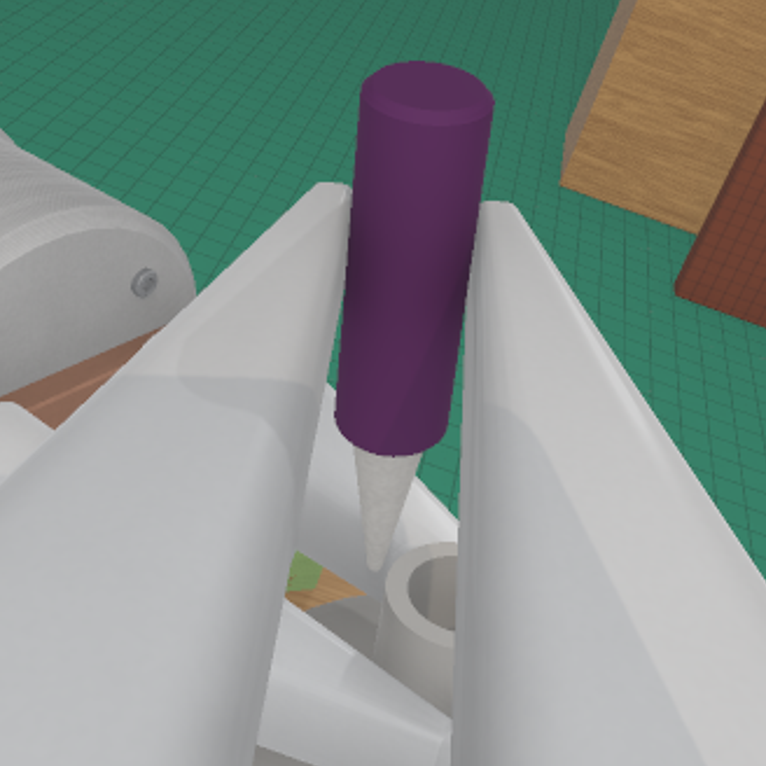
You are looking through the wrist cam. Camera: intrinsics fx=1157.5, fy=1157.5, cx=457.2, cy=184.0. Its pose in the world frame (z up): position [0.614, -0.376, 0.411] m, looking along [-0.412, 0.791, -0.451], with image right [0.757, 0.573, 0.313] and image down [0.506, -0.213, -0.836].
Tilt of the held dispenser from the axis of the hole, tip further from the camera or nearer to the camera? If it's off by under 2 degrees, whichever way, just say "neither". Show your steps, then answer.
If it were straight, the held dispenser would be seen about 50° from end-on
It's seen about 42° from end-on
Its tail end leans 50 - 42 = 8° nearer to the camera, so its tip points further from the camera
=> further

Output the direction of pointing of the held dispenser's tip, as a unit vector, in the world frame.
[0.15, 0.14, -0.98]

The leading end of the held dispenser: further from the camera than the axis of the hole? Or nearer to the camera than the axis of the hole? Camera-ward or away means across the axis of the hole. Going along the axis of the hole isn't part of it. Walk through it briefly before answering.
Tip at [374, 564], hole at [461, 593]
Gap along the axis ≈ 8.3 mm
Pushed straight in, it lands at [365, 618]
Its miss has a component of 43.4 px nearer to the camera
Scale that way ≈ 5.53 px/mm
Offset = 43.4 / 5.53 = 7.8 mm
=> nearer

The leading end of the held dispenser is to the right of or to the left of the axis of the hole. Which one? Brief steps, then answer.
Tip at [374, 564], hole at [461, 593]
Gap along the axis ≈ 8.3 mm
Pushed straight in, it lands at [365, 618]
Its miss has a component of 89.6 px to the left
Scale that way ≈ 7.89 px/mm
Offset = 89.6 / 7.89 = 11.4 mm
=> left

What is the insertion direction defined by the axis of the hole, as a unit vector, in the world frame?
[0.20, 0.00, -0.98]

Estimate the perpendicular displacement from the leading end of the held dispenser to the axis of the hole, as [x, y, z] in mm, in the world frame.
[5.8, 12.5, 1.2]
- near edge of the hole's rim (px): [456, 632]
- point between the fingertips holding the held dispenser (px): [412, 234]
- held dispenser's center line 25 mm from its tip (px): [392, 406]
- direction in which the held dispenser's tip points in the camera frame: [-0.11, 0.86, 0.49]
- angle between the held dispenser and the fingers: 90 degrees
